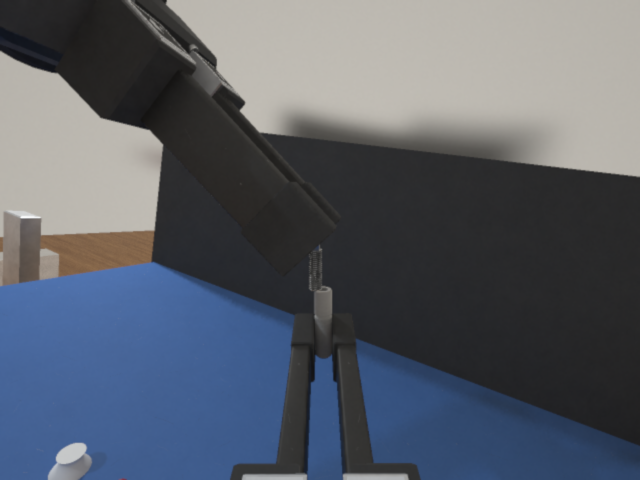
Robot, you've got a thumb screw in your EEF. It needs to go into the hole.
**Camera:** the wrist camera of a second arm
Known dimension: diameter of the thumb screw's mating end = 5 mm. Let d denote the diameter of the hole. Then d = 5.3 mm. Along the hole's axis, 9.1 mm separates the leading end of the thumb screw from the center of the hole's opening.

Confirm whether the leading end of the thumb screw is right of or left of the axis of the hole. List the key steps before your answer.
Tip at (315, 289), hole at (322, 289)
Gap along the axis ≈ 9.1 mm
Pushed straight in, it lands at (315, 310)
Its miss has a component of 7.2 px left
Scale that way ≈ 2.21 px/mm
Offset = 7.2 / 2.21 = 3.3 mm
Final answer: Left
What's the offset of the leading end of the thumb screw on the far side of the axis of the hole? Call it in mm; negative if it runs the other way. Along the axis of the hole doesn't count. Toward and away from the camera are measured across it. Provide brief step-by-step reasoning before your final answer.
Tip at (315, 289), hole at (322, 289)
Gap along the axis ≈ 9.1 mm
Pushed straight in, it lands at (315, 310)
Its miss has a component of 20.9 px towards the camera
Scale that way ≈ 0.84 px/mm
Offset = 20.9 / 0.84 = 24.9 mm
Final answer: -24.9
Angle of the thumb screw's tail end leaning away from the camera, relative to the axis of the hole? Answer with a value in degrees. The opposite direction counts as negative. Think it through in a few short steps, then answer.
If it were straight, the thumb screw would be seen about 70° from end-on
It's seen about 68° from end-on
Its tail end leans 70 - 68 = 2° towards the camera, so its tip points away from the camera
Final answer: -2
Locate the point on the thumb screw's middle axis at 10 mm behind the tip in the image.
(315, 265)
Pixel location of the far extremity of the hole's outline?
(322, 287)
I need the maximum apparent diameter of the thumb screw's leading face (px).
12 px
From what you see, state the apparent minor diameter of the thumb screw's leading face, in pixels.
4 px
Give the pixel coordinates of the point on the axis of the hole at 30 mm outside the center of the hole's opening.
(322, 229)
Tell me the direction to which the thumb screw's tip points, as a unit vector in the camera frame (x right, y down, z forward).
[-0.01, 0.98, 0.20]
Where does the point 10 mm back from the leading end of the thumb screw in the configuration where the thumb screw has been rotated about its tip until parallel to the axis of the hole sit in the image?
(315, 265)
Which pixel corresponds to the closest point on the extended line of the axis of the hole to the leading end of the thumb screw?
(322, 271)
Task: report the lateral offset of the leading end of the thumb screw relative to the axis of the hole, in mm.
25.1 mm
